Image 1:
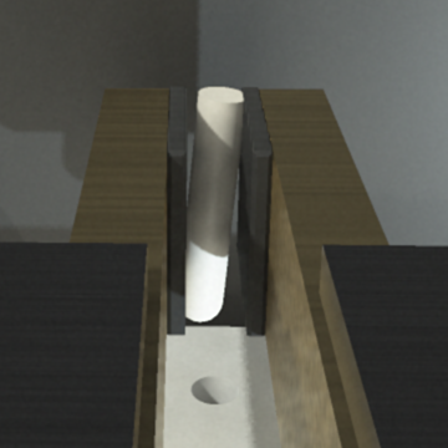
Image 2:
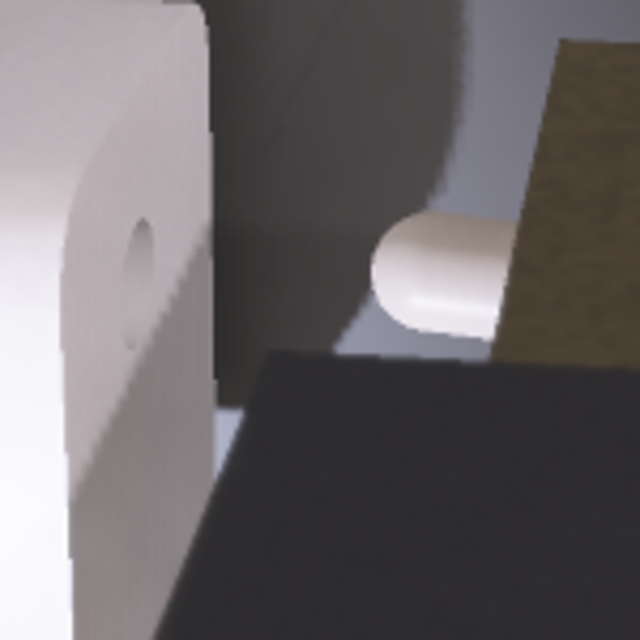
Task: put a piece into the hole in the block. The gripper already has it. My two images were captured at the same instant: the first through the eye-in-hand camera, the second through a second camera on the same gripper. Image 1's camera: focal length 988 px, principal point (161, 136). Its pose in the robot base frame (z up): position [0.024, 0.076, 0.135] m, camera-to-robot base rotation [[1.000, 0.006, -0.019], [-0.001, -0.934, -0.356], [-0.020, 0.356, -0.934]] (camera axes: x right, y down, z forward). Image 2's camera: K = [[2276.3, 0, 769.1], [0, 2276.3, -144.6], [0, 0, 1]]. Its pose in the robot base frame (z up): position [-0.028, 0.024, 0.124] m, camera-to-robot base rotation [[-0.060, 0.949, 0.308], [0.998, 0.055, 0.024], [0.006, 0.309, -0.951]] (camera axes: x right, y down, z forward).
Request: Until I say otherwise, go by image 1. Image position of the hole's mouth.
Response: (215, 390)
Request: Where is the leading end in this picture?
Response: (198, 317)
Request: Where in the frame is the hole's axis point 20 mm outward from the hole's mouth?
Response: (217, 259)
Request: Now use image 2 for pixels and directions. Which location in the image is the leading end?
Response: (373, 263)
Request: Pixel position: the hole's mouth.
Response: (137, 283)
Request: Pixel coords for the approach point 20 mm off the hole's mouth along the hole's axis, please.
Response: (535, 303)
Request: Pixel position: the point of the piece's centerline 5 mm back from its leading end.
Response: (474, 276)
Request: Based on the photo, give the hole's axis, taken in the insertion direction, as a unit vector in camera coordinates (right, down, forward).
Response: [-1.00, -0.06, -0.02]
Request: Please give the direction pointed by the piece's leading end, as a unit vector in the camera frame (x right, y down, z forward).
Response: [-0.99, -0.14, -0.05]
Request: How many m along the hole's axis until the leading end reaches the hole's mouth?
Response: 0.0120 m
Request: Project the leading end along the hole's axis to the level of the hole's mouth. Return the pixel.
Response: (130, 251)
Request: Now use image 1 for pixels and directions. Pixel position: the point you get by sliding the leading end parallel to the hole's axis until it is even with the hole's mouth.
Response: (197, 395)
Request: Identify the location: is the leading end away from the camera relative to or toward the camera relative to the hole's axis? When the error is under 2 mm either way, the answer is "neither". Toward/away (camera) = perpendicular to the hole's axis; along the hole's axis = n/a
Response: neither
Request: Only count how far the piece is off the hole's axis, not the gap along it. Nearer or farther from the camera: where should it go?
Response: farther
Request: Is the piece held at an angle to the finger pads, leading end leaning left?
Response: Yes
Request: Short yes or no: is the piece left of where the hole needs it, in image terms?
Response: Yes
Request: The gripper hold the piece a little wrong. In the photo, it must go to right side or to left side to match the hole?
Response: Right side
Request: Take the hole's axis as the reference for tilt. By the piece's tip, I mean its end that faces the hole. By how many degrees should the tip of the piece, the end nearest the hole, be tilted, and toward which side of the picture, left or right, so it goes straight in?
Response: 5° to the right
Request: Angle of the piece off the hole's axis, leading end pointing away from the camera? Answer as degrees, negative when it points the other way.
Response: 0
